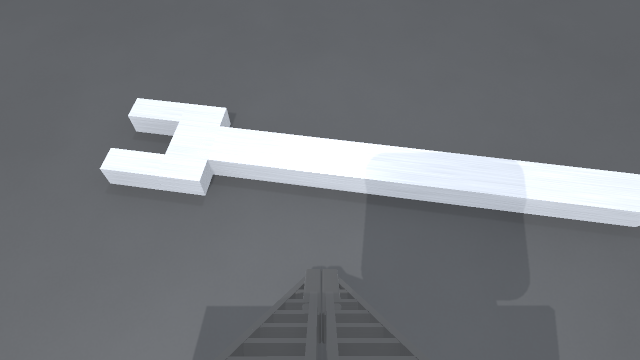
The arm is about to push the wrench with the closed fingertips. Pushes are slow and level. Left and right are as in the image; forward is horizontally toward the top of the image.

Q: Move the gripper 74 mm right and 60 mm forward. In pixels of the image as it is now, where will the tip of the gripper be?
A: [506, 137]

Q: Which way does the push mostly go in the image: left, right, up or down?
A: right

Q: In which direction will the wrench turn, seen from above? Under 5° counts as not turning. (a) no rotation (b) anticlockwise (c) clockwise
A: b
